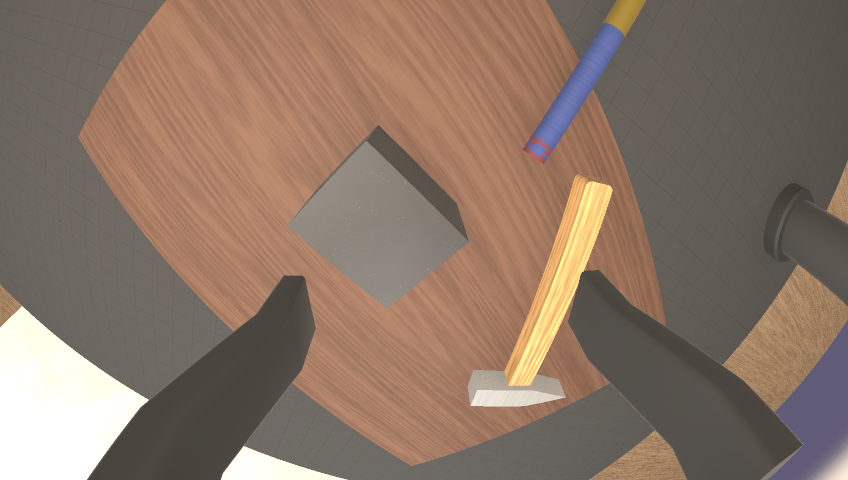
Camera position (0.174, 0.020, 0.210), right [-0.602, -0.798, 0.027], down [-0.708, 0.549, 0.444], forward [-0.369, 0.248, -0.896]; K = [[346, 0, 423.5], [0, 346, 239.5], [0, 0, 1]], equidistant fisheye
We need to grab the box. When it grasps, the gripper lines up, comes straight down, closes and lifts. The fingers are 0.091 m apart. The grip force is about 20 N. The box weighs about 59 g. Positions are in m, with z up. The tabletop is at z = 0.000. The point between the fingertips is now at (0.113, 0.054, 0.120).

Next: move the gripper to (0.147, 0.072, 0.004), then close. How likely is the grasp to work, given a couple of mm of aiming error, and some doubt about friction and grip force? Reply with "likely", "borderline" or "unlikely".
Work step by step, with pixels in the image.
Open fingertips: (302, 171) and (447, 167)
Their height above the table: 0.004 m
Way in: clear.
The fingers overlap it by 0.051 m from their tips.
They meet a corner or a slope.
That's too steep for friction to hold.
Answer: unlikely
